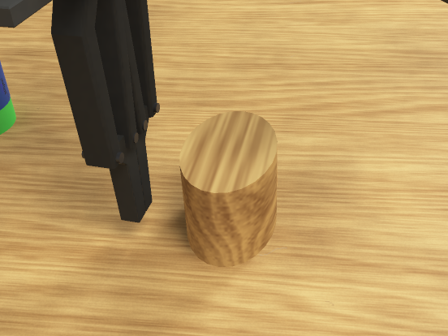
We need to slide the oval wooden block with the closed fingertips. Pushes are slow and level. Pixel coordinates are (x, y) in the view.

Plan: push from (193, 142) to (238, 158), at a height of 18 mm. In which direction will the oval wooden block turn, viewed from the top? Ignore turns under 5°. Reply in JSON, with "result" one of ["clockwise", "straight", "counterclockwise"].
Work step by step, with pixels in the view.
In the view, it goes mostly right.
The center of mass is at (230, 185). Projected to the push's height, it's at (231, 190).
The push's line passes above the center of mass.
Pushing right, above the center of mass, turns it clockwise.
Answer: {"result": "clockwise"}
